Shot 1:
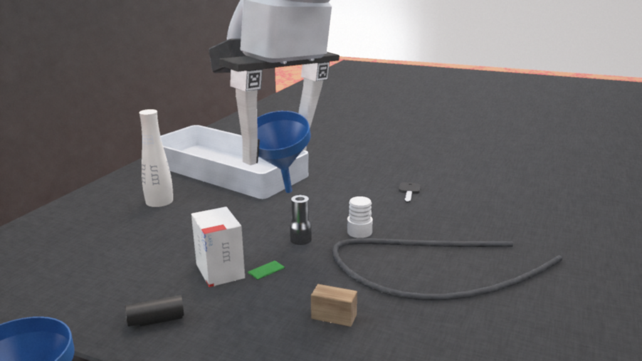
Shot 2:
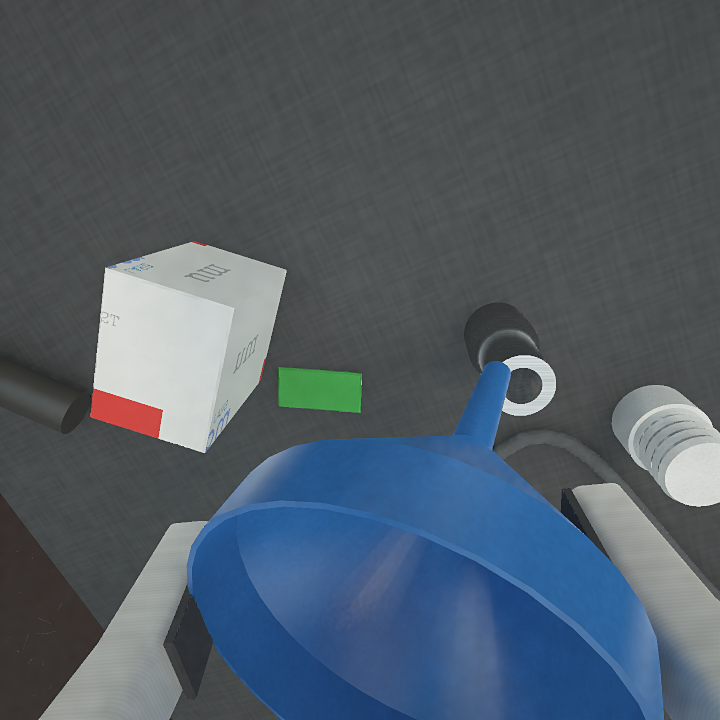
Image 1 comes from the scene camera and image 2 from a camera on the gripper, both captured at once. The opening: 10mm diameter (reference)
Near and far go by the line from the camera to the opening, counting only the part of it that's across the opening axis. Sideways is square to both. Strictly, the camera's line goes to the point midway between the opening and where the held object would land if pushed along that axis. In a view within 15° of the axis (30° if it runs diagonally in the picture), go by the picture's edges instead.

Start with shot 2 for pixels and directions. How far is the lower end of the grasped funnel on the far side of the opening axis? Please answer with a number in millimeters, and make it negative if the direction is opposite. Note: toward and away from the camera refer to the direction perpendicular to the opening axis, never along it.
-9.7

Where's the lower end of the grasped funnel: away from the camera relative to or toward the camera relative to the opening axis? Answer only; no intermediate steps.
Toward

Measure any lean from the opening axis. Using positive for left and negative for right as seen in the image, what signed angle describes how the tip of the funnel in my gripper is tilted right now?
-20°

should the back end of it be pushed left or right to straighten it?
right

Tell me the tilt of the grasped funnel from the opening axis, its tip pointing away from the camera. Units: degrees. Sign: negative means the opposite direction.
-1

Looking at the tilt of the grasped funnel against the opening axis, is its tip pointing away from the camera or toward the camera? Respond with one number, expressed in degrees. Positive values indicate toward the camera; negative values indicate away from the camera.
1
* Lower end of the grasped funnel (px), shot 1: [288, 190]
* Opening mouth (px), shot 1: [299, 198]
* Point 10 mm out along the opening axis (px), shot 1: [299, 189]
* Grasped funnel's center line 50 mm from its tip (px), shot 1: [281, 150]
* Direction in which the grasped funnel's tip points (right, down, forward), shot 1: [0.10, 0.74, 0.66]
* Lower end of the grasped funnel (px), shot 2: [496, 372]
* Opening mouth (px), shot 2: [522, 386]
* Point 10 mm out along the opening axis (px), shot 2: [530, 402]
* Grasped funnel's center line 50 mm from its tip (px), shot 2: [440, 532]
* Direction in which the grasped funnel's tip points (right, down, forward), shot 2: [0.39, -0.48, 0.79]
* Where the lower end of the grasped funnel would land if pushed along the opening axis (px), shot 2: [491, 360]
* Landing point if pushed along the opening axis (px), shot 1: [289, 199]

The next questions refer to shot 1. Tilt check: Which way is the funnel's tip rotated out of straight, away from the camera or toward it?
The tip is rotated 19° away from the camera.

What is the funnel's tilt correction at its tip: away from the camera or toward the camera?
The tip needs 19° toward the camera.
